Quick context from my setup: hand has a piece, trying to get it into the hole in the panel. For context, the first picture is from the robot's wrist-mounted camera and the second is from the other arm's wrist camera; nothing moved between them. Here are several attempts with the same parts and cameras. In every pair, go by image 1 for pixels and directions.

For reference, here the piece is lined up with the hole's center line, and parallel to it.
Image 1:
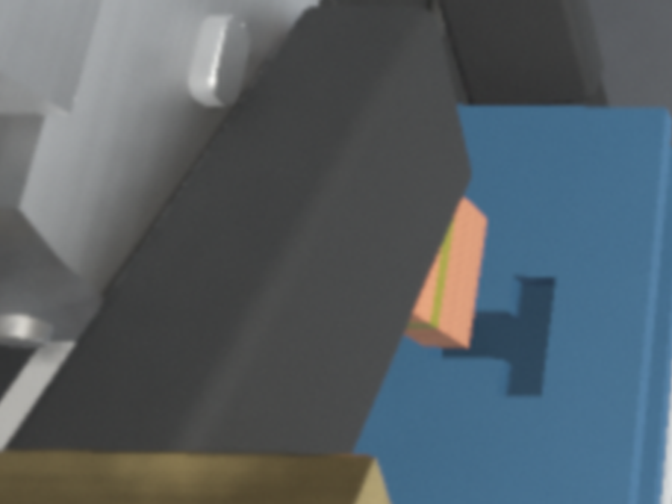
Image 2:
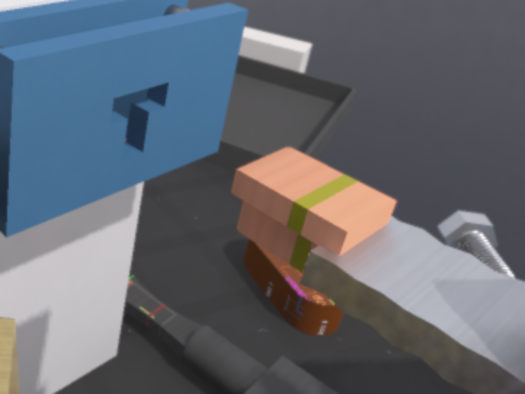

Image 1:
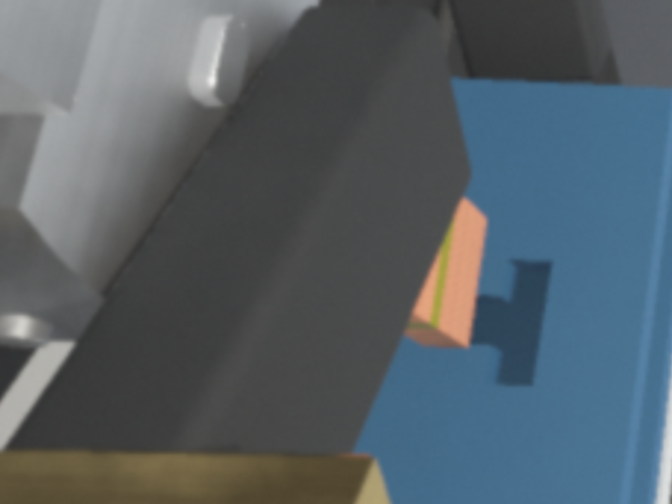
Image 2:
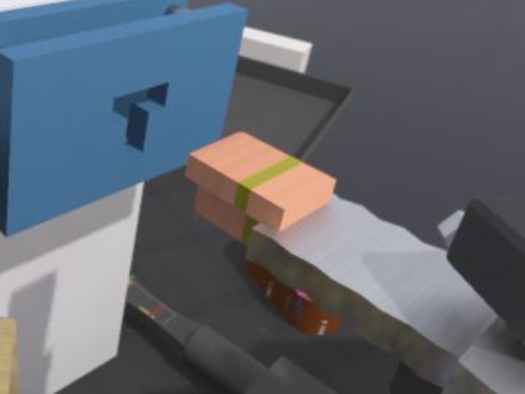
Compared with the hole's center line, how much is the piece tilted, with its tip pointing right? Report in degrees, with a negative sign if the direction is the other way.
0.0
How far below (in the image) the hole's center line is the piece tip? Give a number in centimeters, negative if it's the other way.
-0.01
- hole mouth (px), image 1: (480, 319)
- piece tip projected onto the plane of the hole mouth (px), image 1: (467, 319)

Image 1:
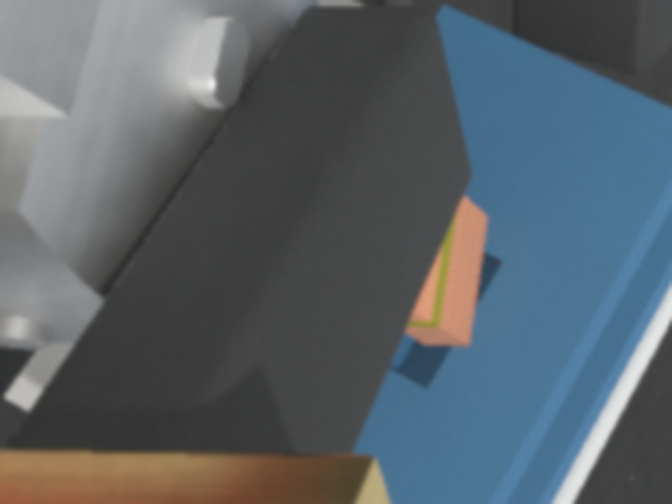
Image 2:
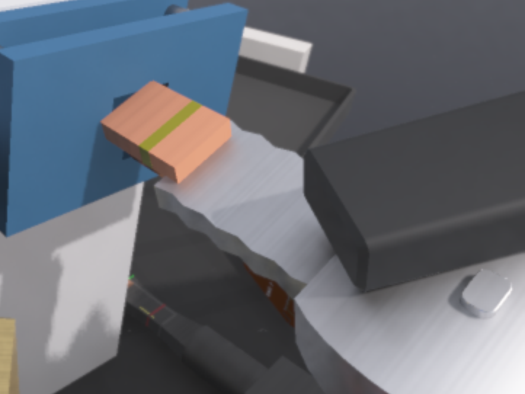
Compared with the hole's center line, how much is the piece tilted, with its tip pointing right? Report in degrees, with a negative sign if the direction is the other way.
0.0
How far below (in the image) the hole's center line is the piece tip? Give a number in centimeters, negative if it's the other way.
-0.15
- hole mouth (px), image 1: (407, 294)
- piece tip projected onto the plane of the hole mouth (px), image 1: (416, 281)
